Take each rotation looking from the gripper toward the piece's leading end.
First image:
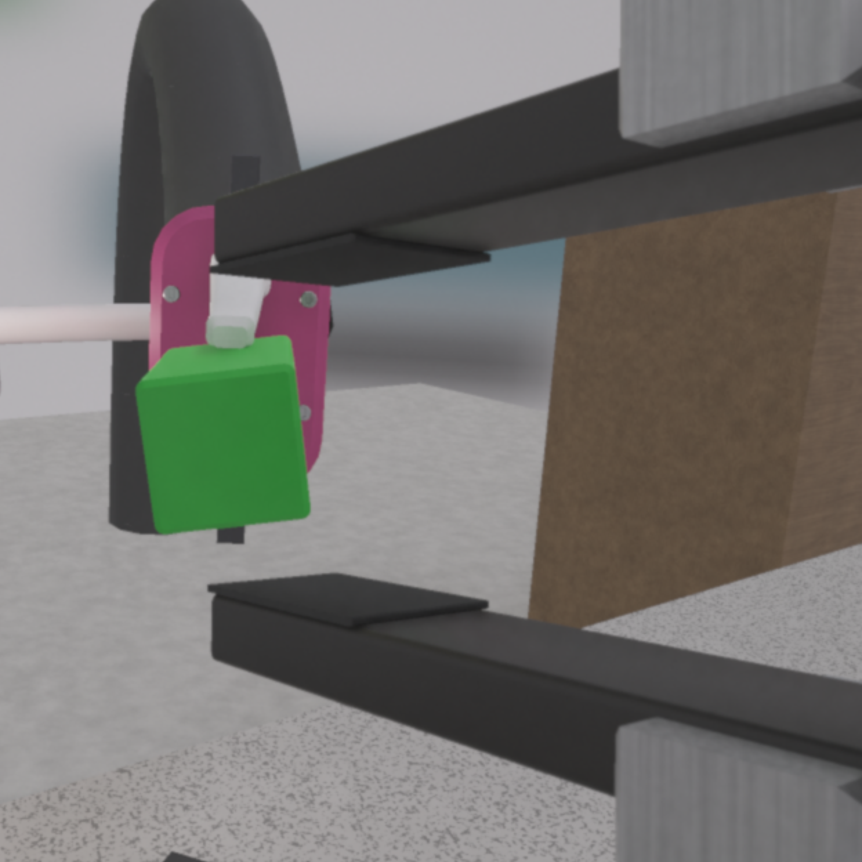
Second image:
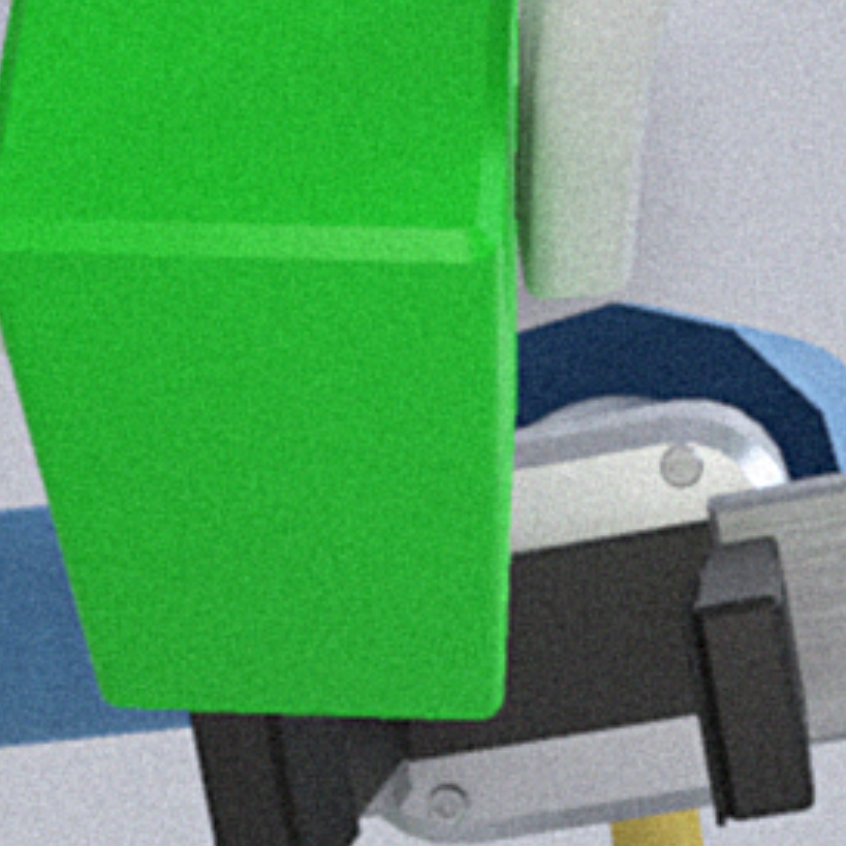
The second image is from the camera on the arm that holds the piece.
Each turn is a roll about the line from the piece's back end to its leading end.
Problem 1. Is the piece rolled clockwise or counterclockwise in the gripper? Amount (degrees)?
clockwise, 9°

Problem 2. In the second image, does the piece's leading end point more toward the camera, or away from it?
away

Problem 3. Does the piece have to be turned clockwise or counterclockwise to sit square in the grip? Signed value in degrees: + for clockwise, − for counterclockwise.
-9
